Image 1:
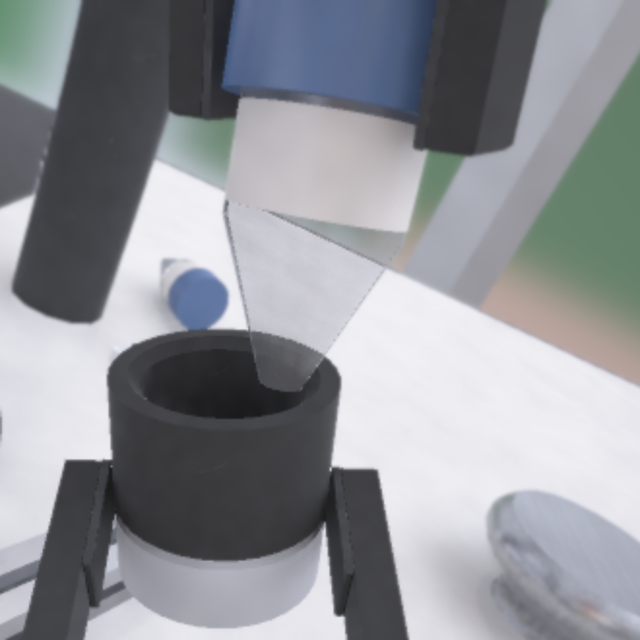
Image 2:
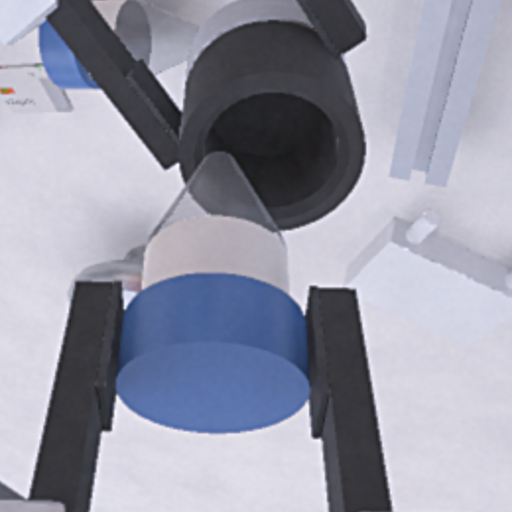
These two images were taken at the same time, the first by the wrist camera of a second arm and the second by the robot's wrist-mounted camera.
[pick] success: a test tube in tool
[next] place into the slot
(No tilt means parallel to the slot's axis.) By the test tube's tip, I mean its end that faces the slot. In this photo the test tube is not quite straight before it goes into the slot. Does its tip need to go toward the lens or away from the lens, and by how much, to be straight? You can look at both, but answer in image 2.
Away from the lens, 12°

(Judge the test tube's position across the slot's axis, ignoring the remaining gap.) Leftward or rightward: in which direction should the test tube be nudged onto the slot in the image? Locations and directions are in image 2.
Rightward

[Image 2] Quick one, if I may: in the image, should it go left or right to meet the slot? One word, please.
right

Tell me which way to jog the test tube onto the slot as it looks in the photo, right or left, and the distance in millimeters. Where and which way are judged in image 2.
Right, 11.2 millimeters
